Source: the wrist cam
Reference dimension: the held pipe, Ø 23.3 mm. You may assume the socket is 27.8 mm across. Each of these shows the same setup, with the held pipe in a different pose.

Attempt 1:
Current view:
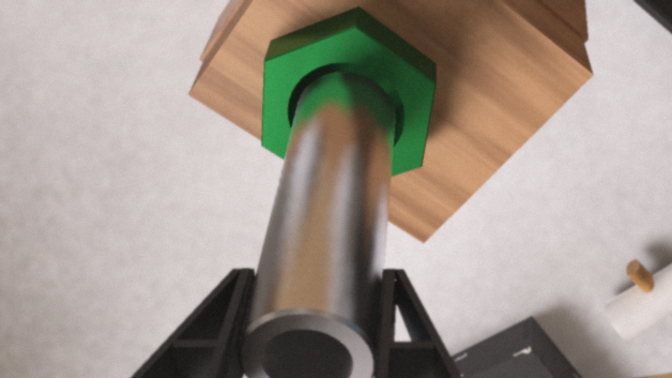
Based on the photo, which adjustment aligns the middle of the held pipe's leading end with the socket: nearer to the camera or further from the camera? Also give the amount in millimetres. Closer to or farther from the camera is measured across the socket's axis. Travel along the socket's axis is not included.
0.0 mm
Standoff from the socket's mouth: 0.2 mm

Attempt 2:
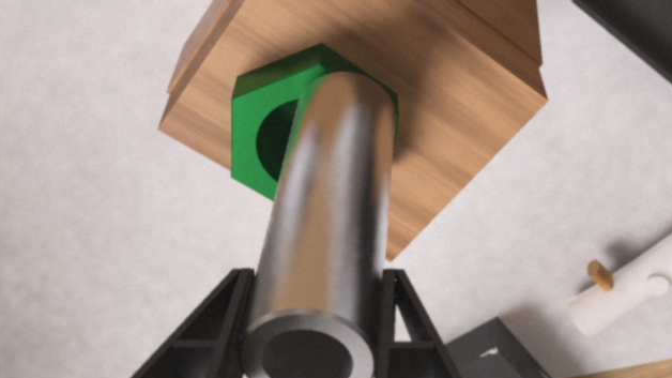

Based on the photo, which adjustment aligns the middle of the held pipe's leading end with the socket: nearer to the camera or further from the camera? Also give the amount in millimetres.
10.9 mm further
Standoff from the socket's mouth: 2.2 mm

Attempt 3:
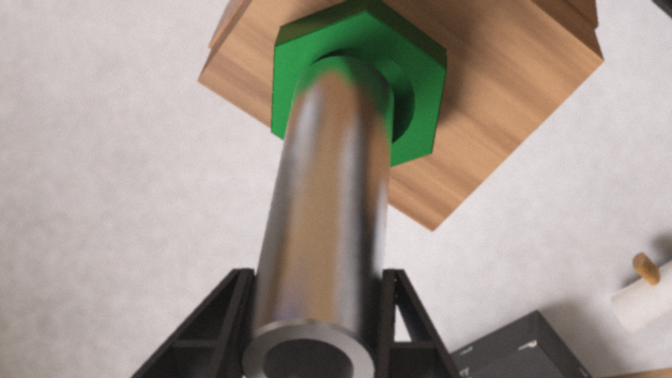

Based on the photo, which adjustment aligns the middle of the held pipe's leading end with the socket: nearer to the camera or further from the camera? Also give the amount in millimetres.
0.9 mm further
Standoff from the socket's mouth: 1.7 mm

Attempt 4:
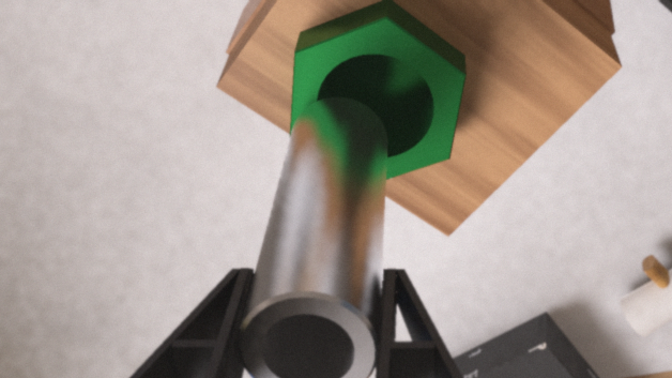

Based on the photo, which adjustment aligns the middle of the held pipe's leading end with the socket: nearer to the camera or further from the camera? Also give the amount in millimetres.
9.7 mm nearer
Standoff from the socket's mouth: 1.8 mm

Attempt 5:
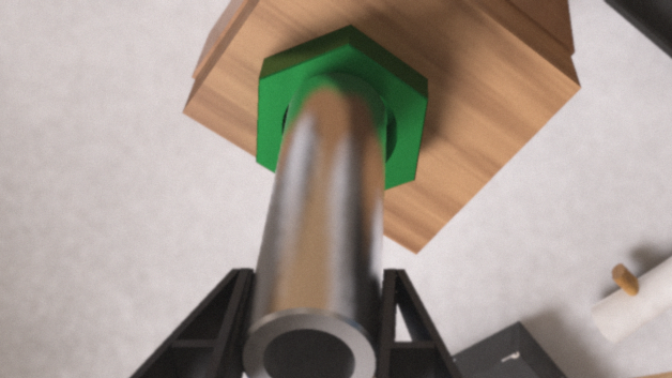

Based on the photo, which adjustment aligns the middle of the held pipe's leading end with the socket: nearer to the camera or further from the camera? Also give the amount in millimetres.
4.3 mm further
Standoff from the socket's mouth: 0.6 mm

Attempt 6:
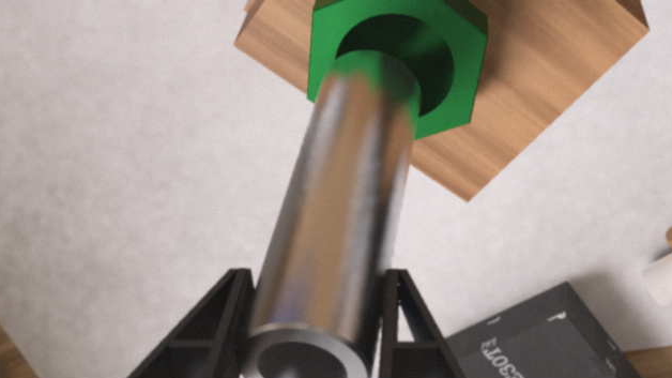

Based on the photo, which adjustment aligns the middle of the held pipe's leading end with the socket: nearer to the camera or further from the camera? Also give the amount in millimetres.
5.0 mm nearer
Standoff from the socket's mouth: 4.0 mm

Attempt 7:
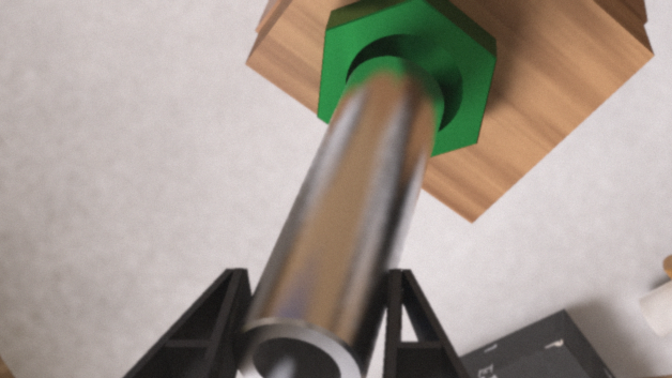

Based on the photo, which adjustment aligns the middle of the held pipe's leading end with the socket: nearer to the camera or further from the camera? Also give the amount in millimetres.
0.9 mm nearer
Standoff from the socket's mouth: 4.4 mm
